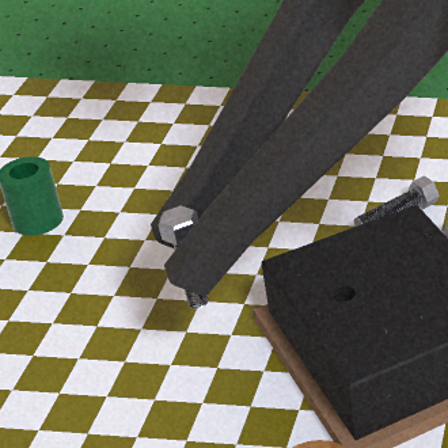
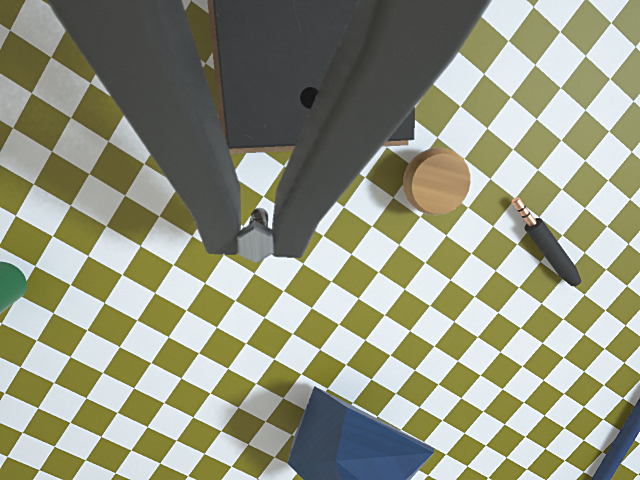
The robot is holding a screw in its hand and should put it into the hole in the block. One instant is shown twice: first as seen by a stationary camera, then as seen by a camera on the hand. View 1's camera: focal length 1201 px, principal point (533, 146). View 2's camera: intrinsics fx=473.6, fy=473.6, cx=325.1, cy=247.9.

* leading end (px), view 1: (198, 302)
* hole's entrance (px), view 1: (344, 294)
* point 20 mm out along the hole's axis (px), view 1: (338, 240)
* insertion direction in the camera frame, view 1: [0.00, 0.82, 0.57]
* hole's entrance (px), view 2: (310, 97)
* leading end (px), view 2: (259, 215)
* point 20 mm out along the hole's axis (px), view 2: (316, 97)
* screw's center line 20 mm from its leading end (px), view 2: (257, 233)
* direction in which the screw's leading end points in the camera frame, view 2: [-0.09, -0.32, 0.94]
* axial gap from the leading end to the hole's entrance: 0.2 mm
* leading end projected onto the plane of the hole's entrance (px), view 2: (259, 215)
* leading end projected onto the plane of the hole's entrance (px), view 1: (198, 302)

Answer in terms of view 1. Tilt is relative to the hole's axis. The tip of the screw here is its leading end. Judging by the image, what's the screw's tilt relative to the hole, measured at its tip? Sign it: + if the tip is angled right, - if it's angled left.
2°
